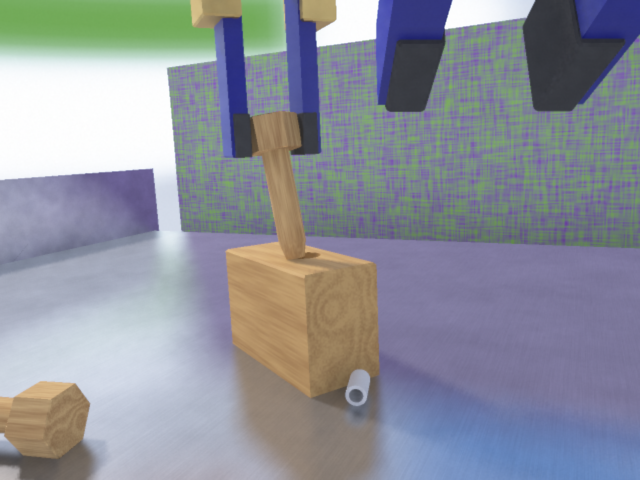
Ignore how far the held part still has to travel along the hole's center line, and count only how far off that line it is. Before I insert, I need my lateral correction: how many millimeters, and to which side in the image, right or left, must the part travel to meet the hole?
5.5 mm, right
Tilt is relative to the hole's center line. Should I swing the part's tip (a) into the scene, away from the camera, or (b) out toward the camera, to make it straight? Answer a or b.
a
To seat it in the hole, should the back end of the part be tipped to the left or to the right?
right
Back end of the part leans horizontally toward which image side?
Left
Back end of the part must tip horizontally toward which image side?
Right
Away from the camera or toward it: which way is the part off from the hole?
toward
